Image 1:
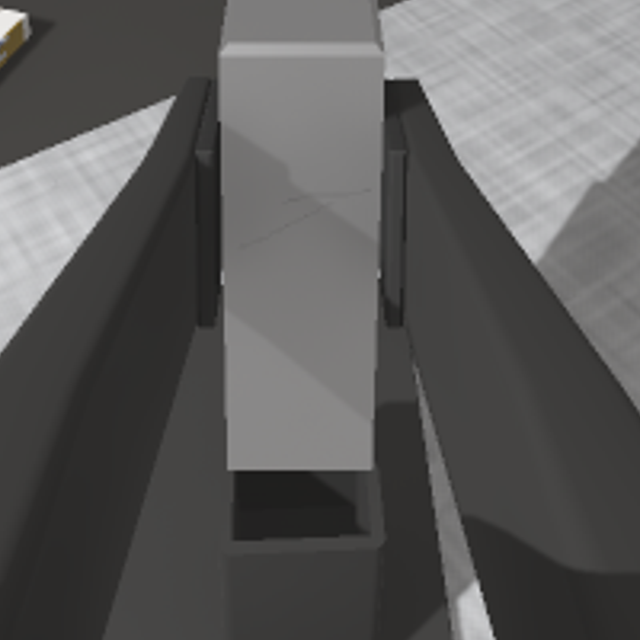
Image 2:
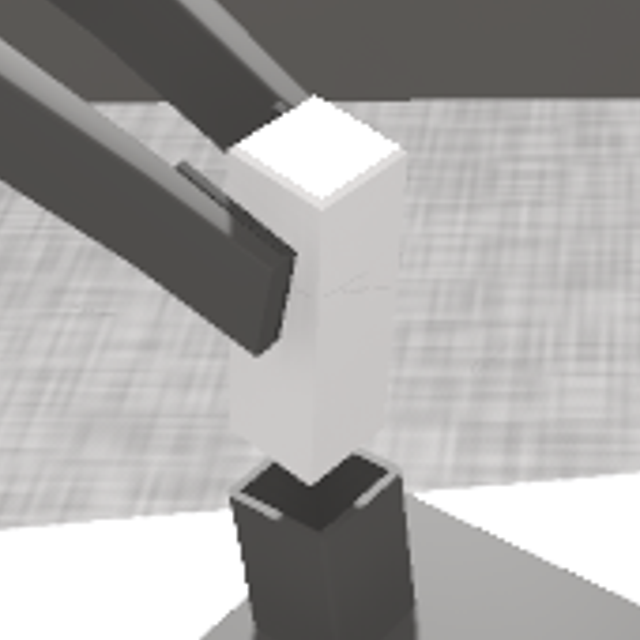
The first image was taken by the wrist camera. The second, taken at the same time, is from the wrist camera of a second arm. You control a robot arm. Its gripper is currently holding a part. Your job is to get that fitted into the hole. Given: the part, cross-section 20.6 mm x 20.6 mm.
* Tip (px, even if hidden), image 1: [300, 422]
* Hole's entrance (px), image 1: [299, 473]
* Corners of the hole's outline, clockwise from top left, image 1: [234, 416], [360, 411], [371, 535], [232, 541]
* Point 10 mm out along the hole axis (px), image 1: [299, 433]
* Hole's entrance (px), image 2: [314, 480]
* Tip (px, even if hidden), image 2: [307, 431]
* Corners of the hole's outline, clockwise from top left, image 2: [238, 491], [309, 432], [390, 470], [320, 532]
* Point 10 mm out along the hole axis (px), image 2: [308, 441]
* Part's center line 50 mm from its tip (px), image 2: [315, 232]
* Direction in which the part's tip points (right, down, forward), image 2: [-0.09, 0.68, 0.73]
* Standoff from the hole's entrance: 13 mm
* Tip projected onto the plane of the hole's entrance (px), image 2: [314, 480]
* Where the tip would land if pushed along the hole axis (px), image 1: [299, 472]
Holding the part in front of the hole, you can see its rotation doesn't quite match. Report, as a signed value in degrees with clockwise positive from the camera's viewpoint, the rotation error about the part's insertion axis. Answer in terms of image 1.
+2 degrees
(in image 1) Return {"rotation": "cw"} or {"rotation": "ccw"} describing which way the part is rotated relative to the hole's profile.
{"rotation": "cw"}
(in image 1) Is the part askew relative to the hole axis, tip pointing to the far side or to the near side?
Near side
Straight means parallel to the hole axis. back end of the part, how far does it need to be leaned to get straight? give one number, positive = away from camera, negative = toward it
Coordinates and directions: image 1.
-11°
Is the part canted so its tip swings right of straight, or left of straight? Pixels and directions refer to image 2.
Left
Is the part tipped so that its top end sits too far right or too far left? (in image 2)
right
